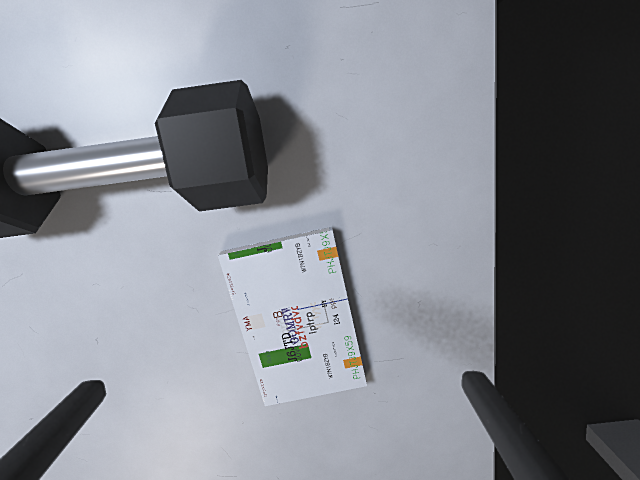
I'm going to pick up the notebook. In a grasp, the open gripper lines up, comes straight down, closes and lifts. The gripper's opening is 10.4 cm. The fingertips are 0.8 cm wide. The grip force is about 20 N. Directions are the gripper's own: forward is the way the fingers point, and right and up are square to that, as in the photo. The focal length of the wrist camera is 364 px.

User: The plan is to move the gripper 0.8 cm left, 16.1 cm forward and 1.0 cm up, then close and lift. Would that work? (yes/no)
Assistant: no
